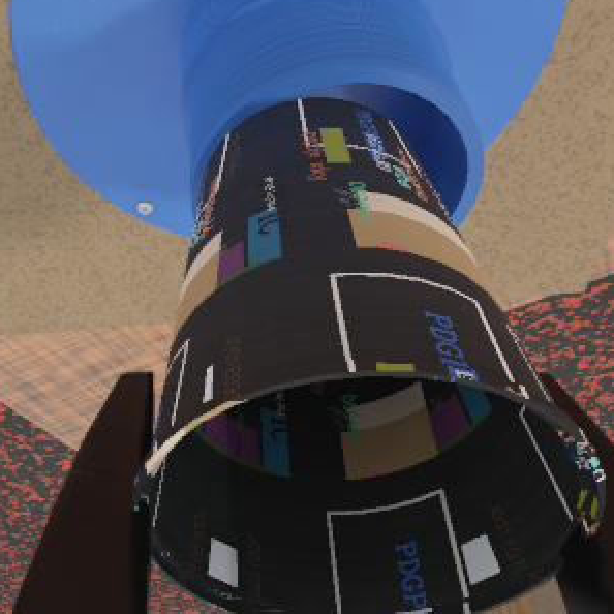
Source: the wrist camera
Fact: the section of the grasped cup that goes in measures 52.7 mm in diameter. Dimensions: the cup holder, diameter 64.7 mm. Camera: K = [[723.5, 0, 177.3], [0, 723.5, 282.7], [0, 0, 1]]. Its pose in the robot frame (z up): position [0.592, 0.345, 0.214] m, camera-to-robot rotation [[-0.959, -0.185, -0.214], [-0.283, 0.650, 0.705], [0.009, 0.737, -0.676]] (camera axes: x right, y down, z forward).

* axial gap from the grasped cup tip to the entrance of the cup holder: 5 mm
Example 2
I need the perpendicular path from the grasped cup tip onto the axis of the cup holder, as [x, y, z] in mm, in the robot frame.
[-8.4, 1.1, 0.0]
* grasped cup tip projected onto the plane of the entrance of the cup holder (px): (305, 185)
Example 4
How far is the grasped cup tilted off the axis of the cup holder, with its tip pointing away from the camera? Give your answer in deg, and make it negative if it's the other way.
8.6
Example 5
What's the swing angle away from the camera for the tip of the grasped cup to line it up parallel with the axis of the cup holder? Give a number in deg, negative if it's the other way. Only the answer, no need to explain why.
-8.6
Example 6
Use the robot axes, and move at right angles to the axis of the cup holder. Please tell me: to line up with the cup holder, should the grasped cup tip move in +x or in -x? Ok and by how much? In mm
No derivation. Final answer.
-x, 8 mm
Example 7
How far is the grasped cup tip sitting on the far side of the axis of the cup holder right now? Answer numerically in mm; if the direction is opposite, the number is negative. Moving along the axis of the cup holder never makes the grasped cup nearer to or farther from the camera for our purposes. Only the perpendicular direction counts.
-6
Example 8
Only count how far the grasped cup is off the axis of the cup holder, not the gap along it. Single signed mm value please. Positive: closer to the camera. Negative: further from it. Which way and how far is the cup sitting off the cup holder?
6
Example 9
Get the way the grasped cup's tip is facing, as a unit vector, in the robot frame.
[-0.10, 0.11, -0.99]
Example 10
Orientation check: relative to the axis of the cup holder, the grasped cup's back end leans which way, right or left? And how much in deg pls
left, 1.2°
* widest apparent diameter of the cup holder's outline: 266 px
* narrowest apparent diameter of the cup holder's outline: 193 px
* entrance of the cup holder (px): (334, 195)
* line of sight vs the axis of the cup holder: 42.2°
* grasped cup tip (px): (308, 198)
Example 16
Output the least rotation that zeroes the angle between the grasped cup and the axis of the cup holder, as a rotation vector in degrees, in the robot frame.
[-6, -6, 0]
